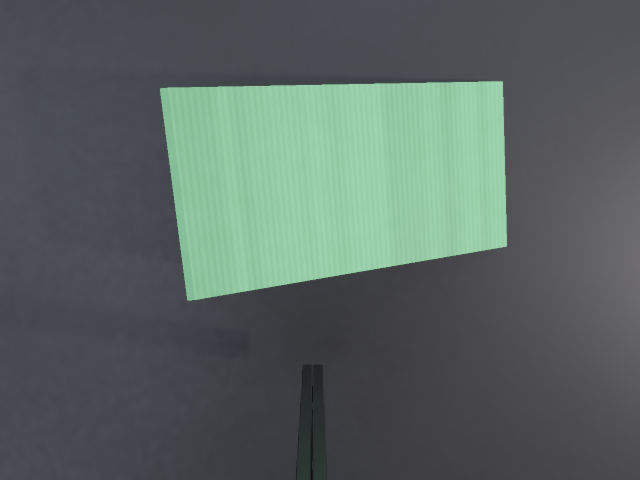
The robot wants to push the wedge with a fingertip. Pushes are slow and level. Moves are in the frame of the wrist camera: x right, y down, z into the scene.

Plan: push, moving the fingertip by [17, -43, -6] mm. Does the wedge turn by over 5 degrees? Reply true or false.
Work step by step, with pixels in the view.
The push goes from [312, 378] to [369, 244].
In the view, it goes mostly up.
The center of mass is at [312, 183].
The push's line passes right of the center of mass.
Pushing up, right of the center of mass, turns it counterclockwise.
Answer: true
